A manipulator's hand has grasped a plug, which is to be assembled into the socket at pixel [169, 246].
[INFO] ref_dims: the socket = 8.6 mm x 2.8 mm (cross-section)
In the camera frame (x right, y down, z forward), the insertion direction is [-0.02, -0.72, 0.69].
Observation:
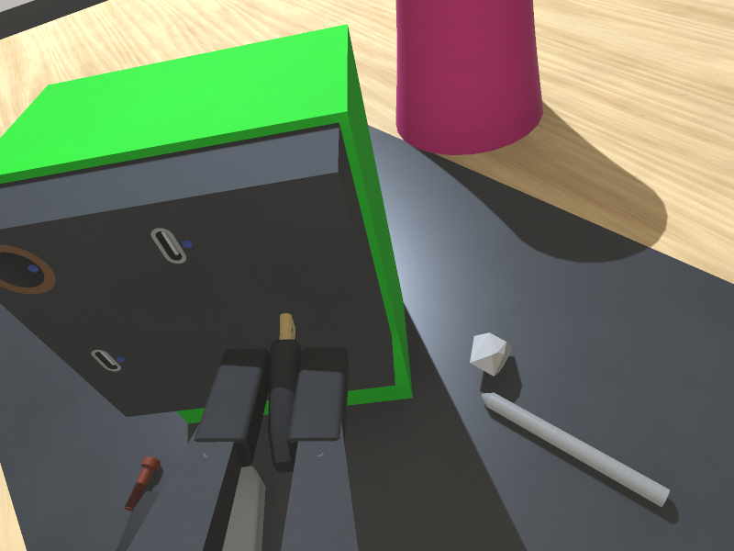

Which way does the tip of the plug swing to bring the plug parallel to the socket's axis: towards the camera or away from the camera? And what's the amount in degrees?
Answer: Away, 8°
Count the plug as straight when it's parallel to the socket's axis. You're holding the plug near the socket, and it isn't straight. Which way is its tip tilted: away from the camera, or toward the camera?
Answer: toward
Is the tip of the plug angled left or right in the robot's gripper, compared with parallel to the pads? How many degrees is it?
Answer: Left, 5°
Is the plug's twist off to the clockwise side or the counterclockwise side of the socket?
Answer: clockwise
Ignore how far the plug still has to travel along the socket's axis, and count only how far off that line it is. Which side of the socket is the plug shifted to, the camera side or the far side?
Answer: The far side, 5.2 mm.
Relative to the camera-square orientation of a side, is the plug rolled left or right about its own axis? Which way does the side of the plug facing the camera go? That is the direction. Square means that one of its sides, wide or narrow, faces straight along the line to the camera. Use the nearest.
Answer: Left
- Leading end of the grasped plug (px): [287, 321]
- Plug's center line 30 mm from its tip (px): [286, 462]
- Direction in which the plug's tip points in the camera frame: [-0.08, -0.83, 0.55]
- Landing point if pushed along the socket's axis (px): [291, 288]
